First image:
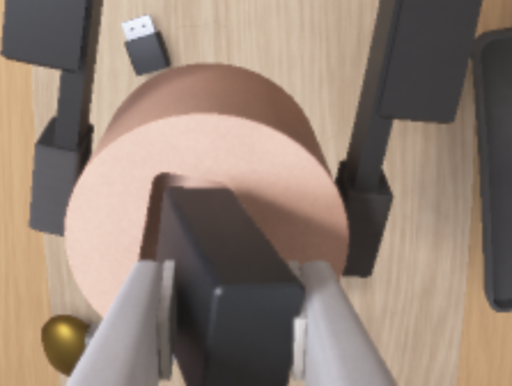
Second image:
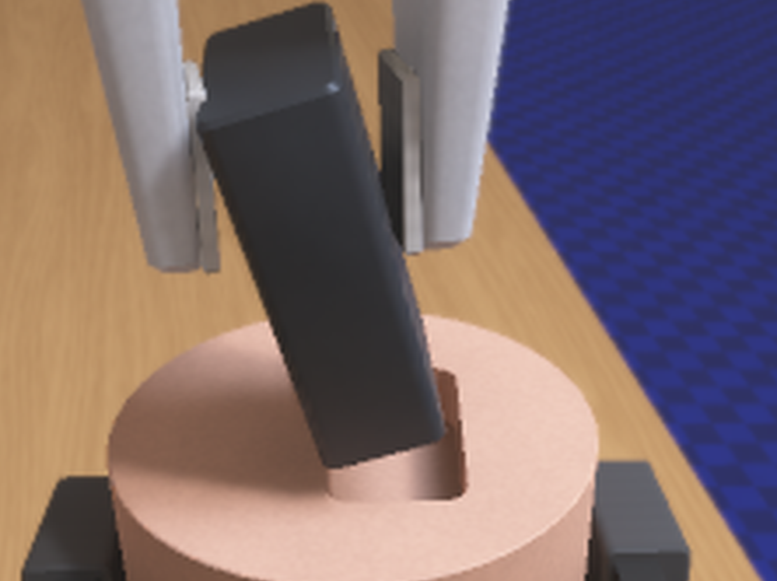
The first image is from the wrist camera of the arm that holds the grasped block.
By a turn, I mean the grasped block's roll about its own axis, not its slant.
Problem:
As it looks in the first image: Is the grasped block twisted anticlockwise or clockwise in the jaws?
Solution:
clockwise
